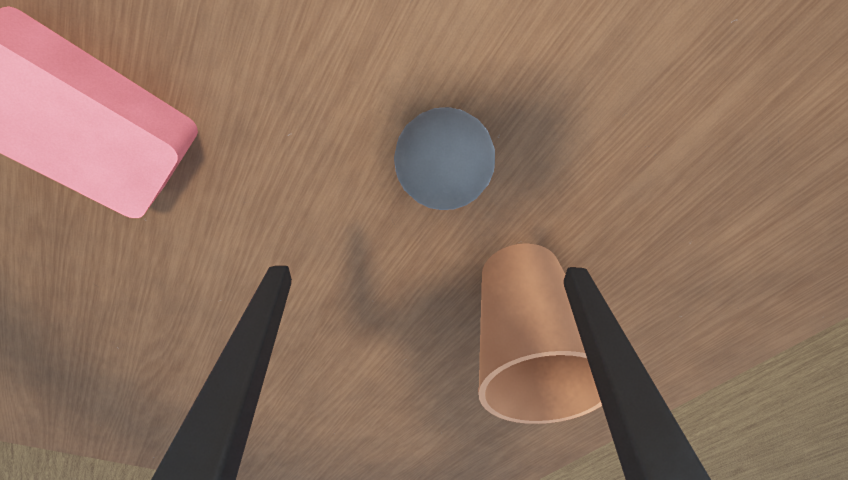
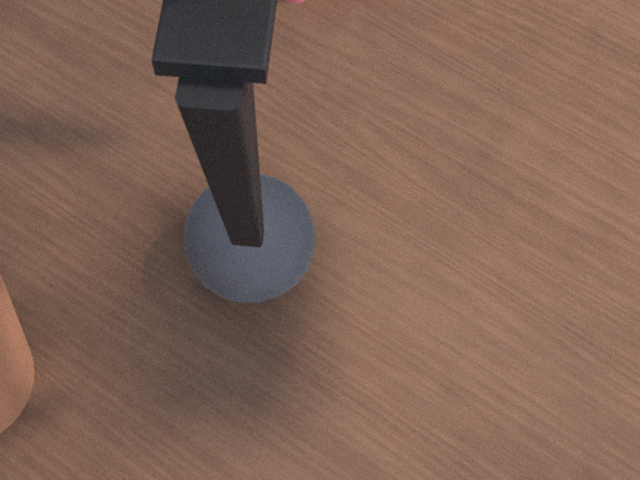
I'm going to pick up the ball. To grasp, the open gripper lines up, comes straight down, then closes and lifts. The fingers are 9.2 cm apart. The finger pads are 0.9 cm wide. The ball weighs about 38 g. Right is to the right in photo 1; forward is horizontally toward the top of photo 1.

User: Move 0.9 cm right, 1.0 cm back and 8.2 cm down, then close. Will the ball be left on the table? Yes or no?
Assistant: No

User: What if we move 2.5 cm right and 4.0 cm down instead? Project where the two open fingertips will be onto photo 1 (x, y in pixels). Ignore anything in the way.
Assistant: (373, 201) and (602, 203)

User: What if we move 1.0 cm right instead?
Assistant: (321, 273) and (595, 274)

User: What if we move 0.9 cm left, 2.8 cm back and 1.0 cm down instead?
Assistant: (287, 304) and (521, 305)

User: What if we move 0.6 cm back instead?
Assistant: (292, 285) and (560, 286)
